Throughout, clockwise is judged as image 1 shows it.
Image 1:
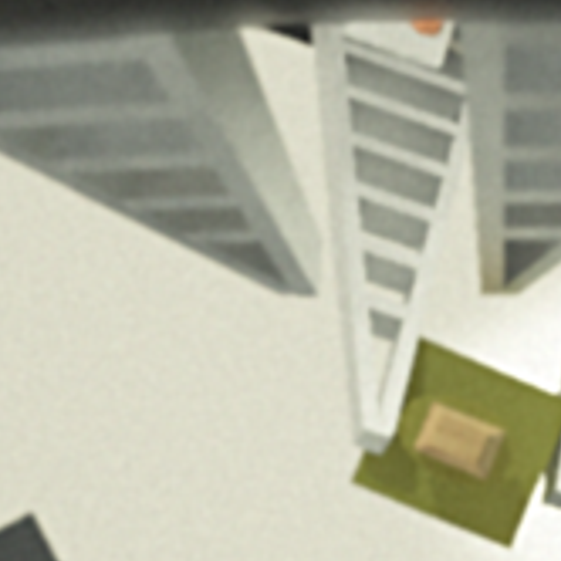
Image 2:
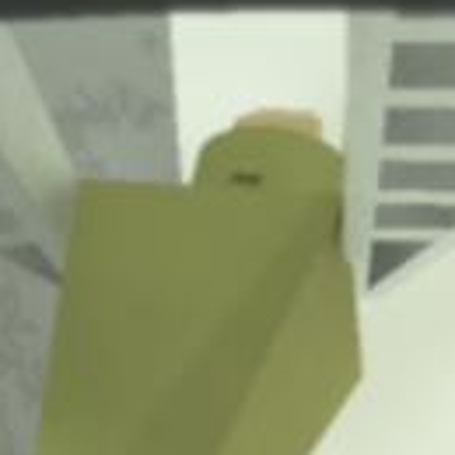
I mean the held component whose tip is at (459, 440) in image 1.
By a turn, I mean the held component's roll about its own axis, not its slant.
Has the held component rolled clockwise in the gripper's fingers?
yes
